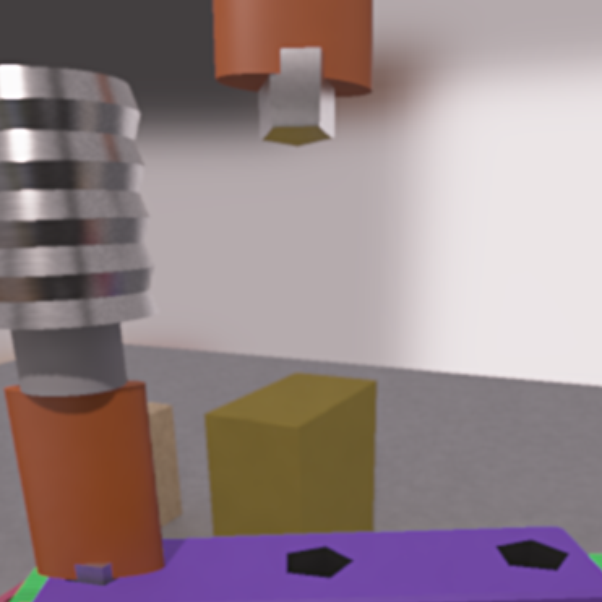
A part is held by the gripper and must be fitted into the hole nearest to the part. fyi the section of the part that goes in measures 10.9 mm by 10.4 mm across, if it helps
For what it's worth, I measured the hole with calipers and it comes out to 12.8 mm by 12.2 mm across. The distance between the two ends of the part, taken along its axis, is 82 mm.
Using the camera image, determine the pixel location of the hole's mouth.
[316, 561]
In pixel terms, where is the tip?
[296, 136]
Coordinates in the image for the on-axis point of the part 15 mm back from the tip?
[295, 19]
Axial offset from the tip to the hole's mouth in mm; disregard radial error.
68.5 mm
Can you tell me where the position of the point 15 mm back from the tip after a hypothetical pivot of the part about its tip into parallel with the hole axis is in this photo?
[293, 12]
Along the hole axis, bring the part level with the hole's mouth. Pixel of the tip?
[307, 562]
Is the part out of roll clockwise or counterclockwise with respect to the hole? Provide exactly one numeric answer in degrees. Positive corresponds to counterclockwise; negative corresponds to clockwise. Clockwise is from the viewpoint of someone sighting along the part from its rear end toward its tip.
15
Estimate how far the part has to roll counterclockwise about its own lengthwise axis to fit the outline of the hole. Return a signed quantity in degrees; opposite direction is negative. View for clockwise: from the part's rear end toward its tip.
-15
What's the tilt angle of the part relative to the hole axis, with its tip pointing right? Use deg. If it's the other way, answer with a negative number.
-1
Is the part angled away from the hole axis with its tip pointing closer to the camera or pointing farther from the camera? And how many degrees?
Closer, 9°
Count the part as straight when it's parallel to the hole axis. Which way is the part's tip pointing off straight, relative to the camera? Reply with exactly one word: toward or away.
toward
